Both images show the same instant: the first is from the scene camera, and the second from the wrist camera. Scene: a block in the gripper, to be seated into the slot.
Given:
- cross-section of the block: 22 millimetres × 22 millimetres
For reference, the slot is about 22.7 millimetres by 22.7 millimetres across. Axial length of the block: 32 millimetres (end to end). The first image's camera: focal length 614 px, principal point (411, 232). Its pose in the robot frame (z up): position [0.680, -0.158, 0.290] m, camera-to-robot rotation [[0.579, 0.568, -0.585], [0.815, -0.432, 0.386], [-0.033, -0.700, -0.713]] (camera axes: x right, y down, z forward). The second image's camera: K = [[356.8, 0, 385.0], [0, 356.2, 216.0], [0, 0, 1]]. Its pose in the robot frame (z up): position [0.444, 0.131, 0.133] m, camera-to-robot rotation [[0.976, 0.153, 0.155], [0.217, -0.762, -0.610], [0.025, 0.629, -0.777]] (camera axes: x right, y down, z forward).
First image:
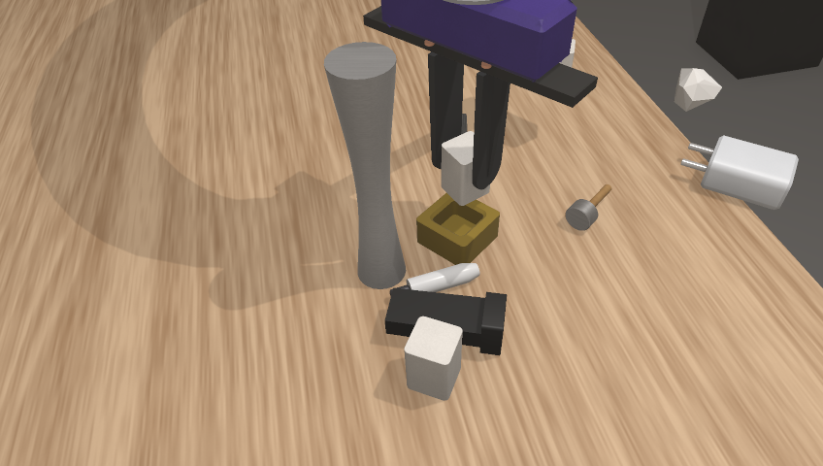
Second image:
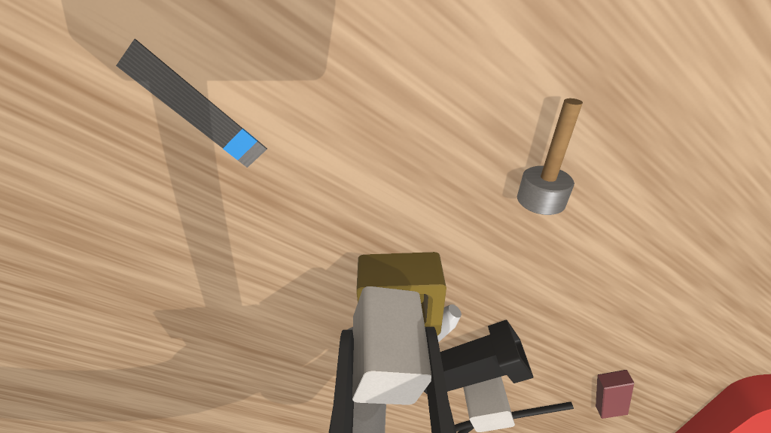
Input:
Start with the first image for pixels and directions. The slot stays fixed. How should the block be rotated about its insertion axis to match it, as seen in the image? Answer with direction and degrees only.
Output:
counterclockwise 16 degrees
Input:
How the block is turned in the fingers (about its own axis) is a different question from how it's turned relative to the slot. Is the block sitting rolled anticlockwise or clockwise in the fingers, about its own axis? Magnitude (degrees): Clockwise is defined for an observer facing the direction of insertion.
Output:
16 degrees clockwise
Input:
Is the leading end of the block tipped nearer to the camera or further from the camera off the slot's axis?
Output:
Further
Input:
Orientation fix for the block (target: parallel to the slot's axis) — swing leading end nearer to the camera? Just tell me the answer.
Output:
Yes
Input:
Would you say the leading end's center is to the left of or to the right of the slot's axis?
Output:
Right
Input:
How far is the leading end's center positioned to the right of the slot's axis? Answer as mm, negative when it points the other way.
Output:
4
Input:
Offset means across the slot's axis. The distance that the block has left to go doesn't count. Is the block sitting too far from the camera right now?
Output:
Yes
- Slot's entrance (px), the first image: (458, 215)
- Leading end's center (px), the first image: (465, 188)
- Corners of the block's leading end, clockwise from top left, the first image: (439, 185), (468, 171), (491, 191), (461, 207)
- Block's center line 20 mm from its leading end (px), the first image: (466, 163)
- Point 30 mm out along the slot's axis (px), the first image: (459, 176)
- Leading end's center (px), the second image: (385, 306)
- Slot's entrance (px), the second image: (401, 314)
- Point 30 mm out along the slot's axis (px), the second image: (406, 383)
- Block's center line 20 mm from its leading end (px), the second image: (389, 354)
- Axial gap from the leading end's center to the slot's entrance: 7 mm
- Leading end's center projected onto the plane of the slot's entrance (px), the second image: (385, 291)
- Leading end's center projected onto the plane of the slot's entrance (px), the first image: (464, 197)
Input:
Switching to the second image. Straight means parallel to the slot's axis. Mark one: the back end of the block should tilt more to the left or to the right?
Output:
left
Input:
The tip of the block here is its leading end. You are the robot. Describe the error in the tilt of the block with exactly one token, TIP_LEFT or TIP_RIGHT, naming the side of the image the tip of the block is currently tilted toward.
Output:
TIP_LEFT
